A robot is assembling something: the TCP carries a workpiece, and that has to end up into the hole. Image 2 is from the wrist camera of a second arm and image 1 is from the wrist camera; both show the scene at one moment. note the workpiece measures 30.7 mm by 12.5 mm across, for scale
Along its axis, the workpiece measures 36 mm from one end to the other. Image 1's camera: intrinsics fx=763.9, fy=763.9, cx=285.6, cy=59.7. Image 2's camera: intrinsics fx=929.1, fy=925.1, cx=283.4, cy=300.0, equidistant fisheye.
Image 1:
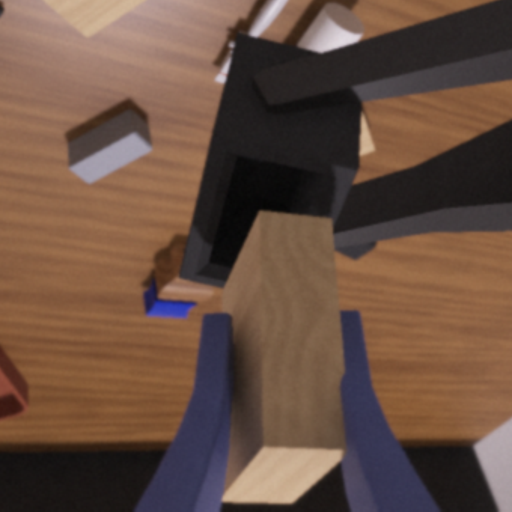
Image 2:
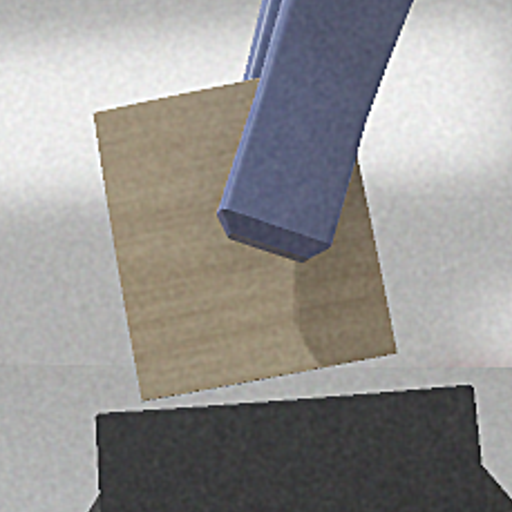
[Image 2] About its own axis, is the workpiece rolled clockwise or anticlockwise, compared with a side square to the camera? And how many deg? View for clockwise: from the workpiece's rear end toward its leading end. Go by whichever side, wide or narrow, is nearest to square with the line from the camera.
Clockwise, 3°
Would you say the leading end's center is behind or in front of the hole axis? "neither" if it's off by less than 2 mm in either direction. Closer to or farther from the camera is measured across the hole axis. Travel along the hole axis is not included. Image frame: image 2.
In front
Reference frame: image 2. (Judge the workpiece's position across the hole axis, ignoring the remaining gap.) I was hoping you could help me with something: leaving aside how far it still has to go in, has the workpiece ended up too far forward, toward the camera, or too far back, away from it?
forward
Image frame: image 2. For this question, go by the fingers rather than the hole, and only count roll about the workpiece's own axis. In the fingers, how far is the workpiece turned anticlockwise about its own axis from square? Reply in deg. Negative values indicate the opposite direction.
-15
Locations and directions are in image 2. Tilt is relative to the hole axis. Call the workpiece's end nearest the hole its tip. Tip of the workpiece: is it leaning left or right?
Right.
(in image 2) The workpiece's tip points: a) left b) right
b
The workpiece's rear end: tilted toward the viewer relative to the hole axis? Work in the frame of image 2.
Yes
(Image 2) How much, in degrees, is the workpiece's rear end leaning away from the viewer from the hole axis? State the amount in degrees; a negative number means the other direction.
-10
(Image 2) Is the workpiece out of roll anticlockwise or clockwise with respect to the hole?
Clockwise
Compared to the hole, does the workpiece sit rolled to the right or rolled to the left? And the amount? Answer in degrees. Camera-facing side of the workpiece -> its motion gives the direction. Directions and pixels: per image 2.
Left, 3°
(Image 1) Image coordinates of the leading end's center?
(273, 257)
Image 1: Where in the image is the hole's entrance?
(260, 229)
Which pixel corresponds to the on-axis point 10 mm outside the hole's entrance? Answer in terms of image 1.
(252, 276)
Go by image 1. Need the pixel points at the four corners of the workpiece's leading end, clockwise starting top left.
(259, 210), (331, 218), (284, 296), (222, 291)
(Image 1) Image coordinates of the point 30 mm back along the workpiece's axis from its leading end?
(278, 434)
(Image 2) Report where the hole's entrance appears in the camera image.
(285, 412)
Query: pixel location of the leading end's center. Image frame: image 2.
(271, 377)
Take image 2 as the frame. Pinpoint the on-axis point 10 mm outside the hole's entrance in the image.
(279, 336)
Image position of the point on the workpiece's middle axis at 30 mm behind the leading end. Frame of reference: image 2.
(227, 145)
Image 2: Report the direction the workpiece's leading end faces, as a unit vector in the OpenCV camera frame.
[0.19, 0.98, -0.07]
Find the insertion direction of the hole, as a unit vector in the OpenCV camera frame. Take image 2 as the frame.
[0.08, 0.97, -0.24]
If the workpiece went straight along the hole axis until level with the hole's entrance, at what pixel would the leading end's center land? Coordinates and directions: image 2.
(273, 410)
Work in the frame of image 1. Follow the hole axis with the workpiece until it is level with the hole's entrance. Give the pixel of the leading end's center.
(275, 238)
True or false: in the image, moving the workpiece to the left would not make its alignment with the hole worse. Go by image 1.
True
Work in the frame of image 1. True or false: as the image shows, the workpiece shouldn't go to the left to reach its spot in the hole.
False
